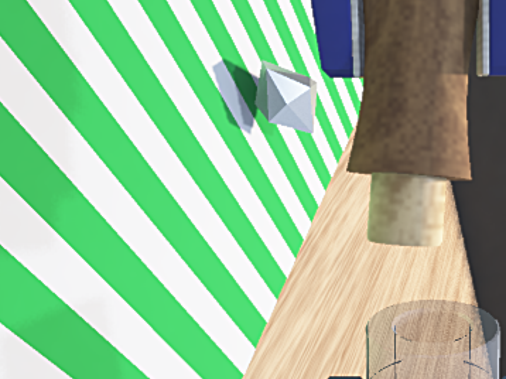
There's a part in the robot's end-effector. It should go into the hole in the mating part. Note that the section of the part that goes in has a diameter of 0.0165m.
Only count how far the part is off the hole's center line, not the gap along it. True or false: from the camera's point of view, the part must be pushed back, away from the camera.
True
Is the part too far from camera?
No
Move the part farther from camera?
Yes
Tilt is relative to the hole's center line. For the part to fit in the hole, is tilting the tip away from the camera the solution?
Yes
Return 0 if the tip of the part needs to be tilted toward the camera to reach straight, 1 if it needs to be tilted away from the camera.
1
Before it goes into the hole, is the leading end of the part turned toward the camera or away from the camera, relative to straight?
toward
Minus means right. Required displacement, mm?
-6 mm
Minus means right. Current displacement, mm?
6 mm
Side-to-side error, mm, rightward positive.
-6 mm
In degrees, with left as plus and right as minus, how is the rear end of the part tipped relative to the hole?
-4°
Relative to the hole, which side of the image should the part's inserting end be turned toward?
Right
